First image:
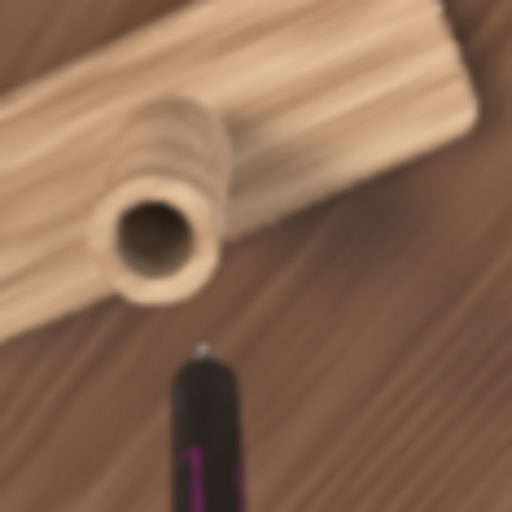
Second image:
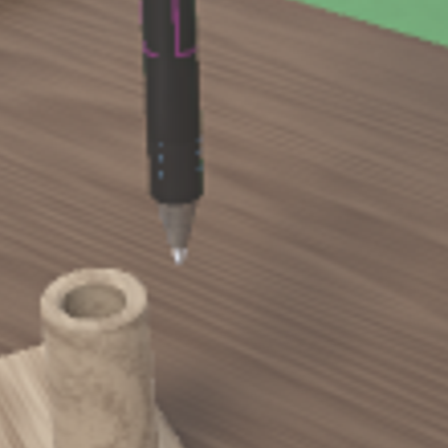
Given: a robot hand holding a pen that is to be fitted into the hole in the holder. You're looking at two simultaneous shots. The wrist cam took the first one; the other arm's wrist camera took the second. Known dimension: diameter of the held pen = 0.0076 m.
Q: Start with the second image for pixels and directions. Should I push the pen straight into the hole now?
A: Not yet. Swing the pen's back end 4 degrees towards the camera, pivoting on its leading end. Move the pen 12.3 mm left and 4.3 mm towards the camera. Then slide it straight in.
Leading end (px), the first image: (203, 348)
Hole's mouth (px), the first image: (154, 243)
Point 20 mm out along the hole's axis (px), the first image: (140, 310)
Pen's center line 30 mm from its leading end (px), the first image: (207, 467)
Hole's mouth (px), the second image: (93, 297)
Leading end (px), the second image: (179, 263)
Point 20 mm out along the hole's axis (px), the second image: (82, 169)
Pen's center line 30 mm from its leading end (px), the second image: (170, 64)
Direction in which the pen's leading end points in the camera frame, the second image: [0.05, 0.97, 0.24]
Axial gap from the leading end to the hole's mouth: 1.3 mm
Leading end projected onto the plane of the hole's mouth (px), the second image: (180, 272)
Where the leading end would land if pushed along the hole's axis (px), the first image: (204, 344)
